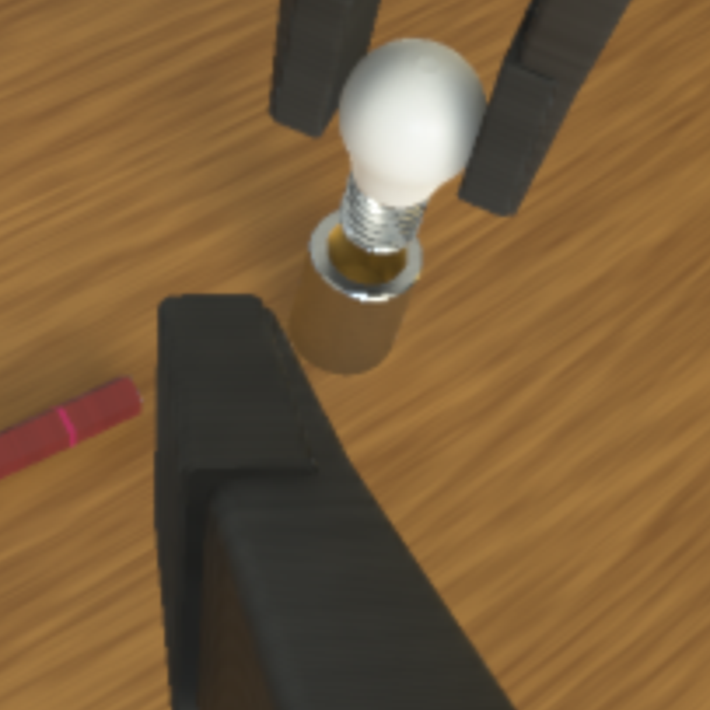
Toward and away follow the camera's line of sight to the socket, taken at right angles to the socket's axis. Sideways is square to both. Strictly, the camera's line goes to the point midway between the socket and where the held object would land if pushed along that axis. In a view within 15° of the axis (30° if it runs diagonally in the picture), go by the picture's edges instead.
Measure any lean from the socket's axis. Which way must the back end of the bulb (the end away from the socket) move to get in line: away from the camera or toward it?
Away from the camera

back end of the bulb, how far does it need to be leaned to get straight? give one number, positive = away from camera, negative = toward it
+3.2°
